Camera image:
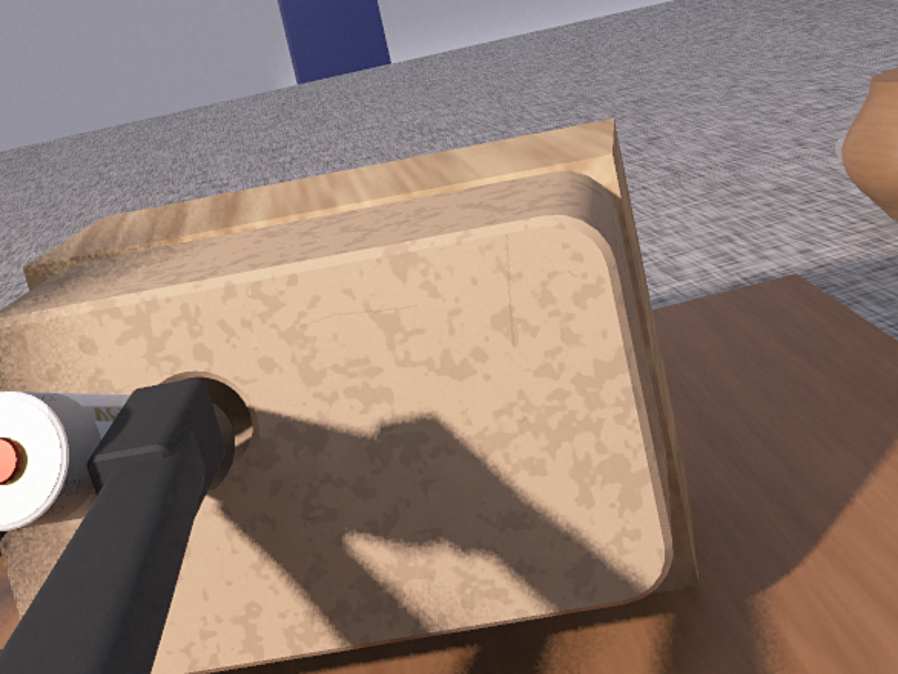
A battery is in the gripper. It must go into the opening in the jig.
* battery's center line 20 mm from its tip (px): (125, 452)
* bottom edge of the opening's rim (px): (201, 477)
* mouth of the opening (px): (199, 429)
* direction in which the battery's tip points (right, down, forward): [0.12, 0.21, 0.97]
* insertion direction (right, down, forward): [0.04, -0.16, 0.99]
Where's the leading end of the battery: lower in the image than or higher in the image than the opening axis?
lower
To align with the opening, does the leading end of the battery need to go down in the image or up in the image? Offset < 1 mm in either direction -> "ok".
ok
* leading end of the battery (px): (187, 447)
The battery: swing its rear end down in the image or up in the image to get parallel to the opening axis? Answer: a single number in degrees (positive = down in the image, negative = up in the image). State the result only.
21
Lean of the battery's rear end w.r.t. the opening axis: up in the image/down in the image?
up
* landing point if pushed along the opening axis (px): (198, 434)
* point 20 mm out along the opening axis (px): (151, 488)
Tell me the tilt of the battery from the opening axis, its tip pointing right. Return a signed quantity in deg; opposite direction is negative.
4
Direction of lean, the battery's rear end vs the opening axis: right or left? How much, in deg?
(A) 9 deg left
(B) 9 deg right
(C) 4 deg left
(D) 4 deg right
C
